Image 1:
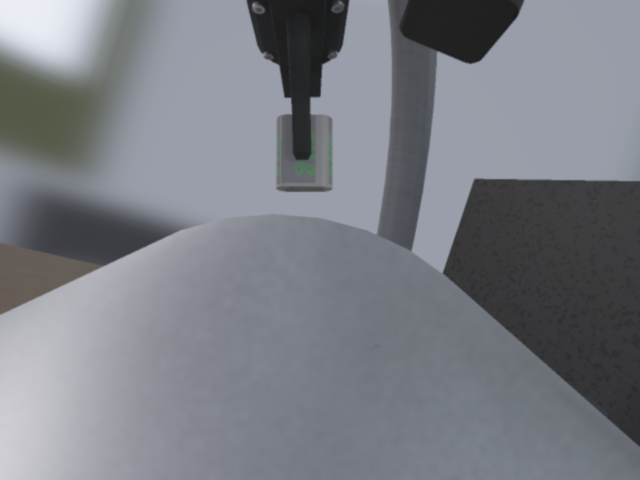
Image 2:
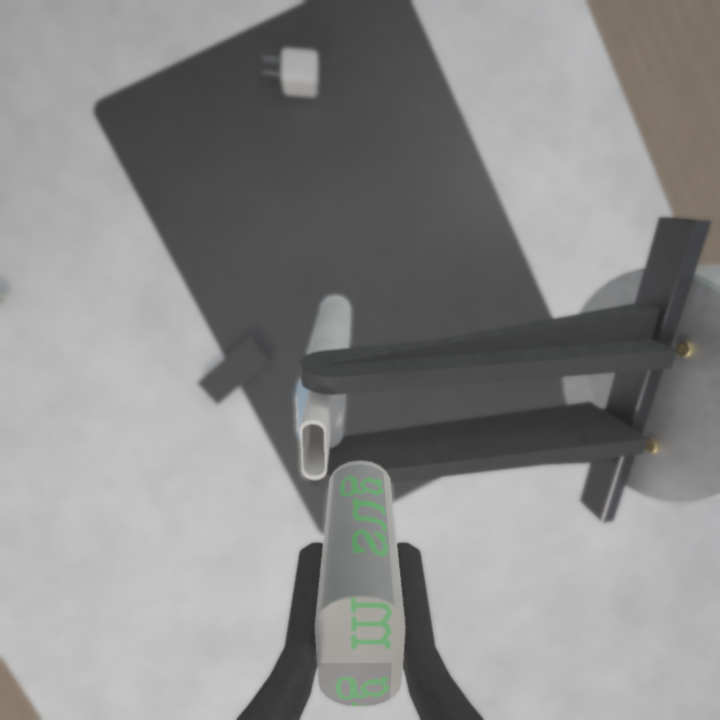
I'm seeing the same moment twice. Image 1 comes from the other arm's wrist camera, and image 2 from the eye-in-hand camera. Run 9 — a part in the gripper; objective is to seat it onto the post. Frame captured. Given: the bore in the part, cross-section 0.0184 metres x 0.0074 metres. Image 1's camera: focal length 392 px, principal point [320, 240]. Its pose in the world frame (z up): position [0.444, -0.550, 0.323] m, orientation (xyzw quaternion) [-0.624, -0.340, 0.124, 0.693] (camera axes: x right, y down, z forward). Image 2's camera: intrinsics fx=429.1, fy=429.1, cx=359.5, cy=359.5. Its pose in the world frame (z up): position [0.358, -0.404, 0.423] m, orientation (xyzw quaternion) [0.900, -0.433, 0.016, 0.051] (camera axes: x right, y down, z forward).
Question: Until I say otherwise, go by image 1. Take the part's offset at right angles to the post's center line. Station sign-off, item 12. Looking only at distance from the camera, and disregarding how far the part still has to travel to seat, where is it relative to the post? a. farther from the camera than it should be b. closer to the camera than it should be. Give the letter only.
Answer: b
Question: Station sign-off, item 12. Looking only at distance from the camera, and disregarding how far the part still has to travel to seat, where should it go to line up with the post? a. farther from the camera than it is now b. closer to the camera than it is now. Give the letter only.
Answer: a
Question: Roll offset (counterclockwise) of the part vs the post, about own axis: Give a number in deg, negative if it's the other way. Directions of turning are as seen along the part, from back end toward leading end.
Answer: 1
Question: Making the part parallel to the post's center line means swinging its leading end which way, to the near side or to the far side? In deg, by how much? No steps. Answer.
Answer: 0°
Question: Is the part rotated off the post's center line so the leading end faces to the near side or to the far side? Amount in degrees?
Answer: 0°
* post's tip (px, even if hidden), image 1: [304, 238]
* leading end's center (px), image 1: [304, 189]
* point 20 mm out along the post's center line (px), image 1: [305, 193]
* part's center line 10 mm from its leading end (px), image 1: [304, 165]
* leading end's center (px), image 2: [359, 507]
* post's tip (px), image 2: [313, 450]
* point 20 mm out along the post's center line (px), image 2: [303, 509]
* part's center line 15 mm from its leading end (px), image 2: [359, 570]
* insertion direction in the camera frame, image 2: [0.00, -0.39, 0.92]
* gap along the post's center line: 19 mm
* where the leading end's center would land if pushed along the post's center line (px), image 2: [359, 451]
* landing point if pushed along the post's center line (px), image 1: [304, 236]
